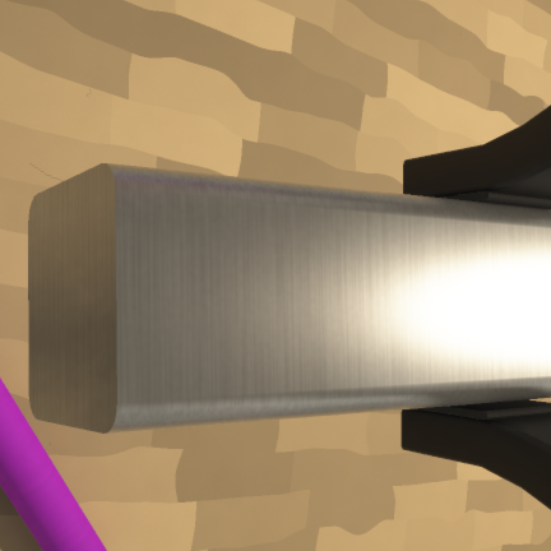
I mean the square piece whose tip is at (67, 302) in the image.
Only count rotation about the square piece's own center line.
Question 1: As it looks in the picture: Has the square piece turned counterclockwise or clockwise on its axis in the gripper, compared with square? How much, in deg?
3.0° counterclockwise
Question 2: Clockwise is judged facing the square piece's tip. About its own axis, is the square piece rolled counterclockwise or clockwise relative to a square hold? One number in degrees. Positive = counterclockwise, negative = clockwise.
3.0
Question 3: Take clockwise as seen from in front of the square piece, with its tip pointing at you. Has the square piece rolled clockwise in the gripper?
no
